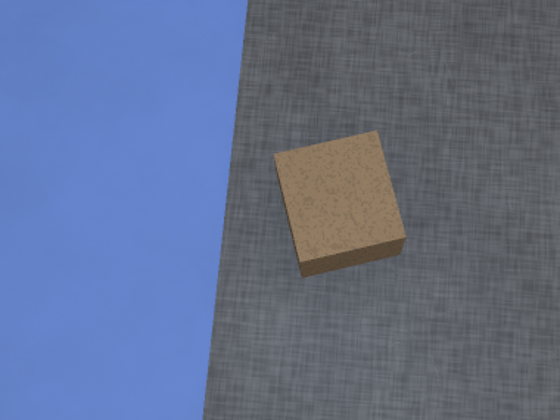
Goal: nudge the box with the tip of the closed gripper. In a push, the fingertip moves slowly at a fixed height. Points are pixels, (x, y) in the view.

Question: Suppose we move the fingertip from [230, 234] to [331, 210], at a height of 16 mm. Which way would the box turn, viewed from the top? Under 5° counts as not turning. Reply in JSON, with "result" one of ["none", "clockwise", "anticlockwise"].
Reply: {"result": "none"}
